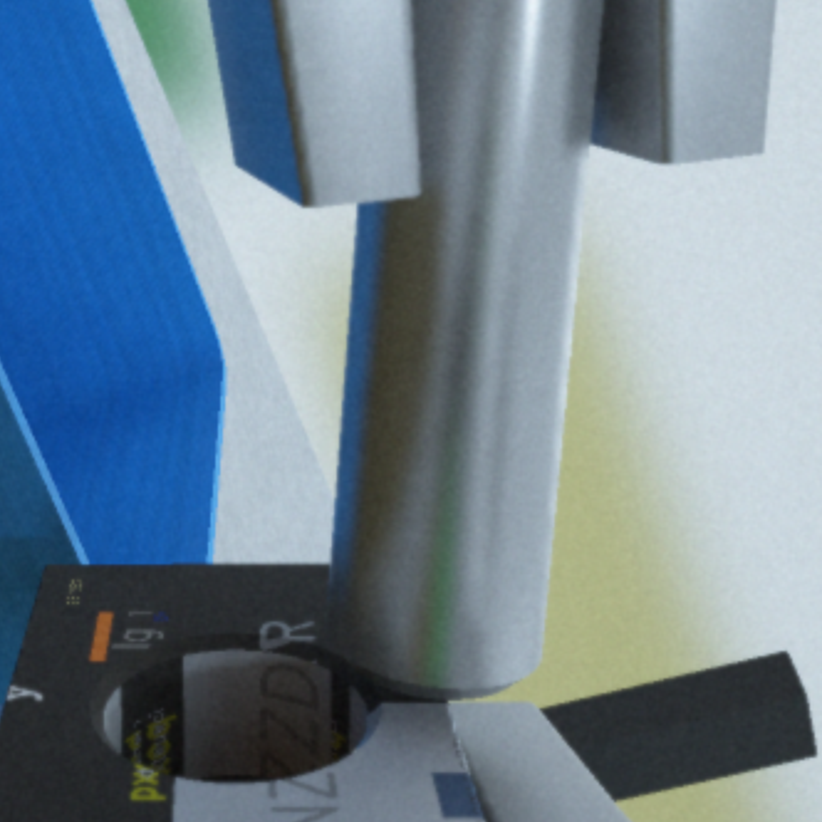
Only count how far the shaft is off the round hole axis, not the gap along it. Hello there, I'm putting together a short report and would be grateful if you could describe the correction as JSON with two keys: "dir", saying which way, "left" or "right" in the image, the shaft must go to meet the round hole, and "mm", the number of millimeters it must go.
{"dir": "left", "mm": 17.3}

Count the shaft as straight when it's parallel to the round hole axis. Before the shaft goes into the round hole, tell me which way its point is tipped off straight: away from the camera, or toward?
Toward

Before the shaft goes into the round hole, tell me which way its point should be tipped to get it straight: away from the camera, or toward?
Away

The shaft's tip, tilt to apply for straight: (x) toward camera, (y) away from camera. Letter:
y

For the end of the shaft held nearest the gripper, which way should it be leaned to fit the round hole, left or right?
left

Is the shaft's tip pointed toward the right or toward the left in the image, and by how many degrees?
Toward the left, 4°

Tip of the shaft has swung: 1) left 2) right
1

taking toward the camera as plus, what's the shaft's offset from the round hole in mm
-3.8 mm

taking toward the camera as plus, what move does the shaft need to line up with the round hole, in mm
+3.8 mm
